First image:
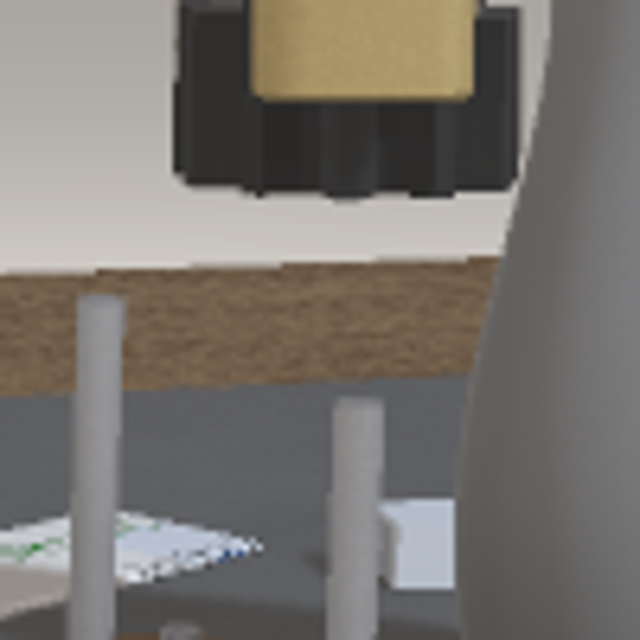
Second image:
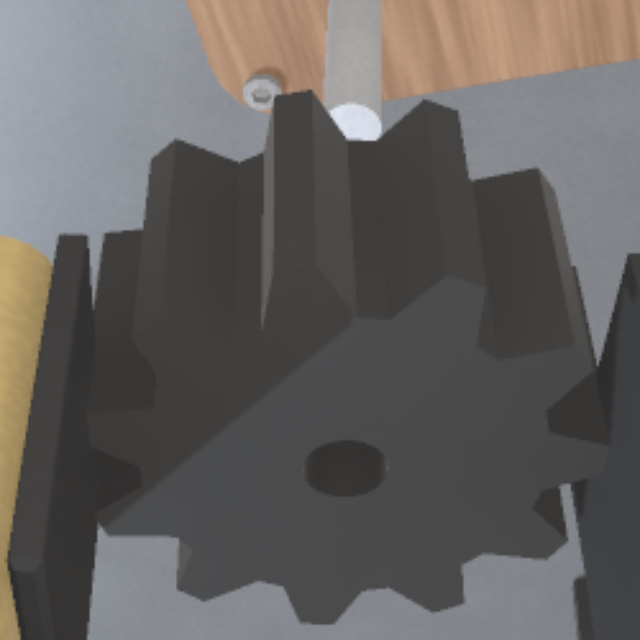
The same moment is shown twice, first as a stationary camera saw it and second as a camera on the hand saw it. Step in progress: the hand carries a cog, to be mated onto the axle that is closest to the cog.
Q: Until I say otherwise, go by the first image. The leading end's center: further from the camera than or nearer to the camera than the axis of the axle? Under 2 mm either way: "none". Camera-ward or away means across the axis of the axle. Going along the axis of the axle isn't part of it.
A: none

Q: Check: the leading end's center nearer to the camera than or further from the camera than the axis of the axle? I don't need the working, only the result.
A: Nearer

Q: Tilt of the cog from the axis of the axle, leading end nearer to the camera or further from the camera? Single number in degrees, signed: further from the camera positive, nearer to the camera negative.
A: -3

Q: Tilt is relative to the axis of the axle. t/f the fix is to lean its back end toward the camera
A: true

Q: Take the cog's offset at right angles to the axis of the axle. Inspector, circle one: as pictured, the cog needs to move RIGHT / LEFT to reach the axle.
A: Right

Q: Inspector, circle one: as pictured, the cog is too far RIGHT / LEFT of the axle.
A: Left
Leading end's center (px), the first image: (347, 180)
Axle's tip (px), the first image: (359, 402)
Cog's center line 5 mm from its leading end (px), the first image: (348, 132)
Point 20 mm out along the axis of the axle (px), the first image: (367, 211)
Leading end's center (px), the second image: (338, 286)
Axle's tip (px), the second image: (351, 128)
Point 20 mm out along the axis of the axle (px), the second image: (347, 280)
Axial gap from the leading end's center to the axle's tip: 23.4 mm
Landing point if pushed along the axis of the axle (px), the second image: (344, 105)
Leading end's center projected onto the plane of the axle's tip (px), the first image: (338, 404)

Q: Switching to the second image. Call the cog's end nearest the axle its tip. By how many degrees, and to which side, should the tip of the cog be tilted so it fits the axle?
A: 3° to the right

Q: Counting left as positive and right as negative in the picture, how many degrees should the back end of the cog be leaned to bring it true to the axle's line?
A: 3°

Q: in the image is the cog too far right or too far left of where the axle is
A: too far left
